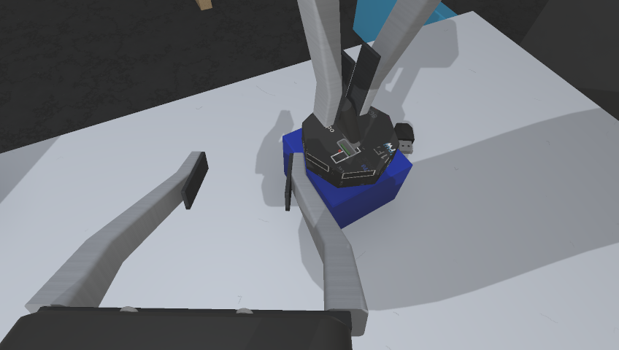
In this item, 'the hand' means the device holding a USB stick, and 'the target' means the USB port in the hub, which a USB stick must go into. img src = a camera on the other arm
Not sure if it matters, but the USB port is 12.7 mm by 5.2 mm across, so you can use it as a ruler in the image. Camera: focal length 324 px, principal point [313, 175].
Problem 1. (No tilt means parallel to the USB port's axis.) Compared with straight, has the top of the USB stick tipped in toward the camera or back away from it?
It has tipped 15 degrees in toward the camera.
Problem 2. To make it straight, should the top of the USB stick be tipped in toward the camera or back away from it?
It should be tipped 15 degrees back away from the camera.
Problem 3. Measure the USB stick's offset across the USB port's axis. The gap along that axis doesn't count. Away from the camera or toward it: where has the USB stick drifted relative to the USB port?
Toward it
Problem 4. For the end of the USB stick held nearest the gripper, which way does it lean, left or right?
left
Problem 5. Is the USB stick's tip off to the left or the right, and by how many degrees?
The right, 14°
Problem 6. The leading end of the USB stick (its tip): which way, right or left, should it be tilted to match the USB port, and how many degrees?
Left, 14°
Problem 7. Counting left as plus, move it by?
2.0 mm
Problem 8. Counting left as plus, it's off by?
-2.0 mm
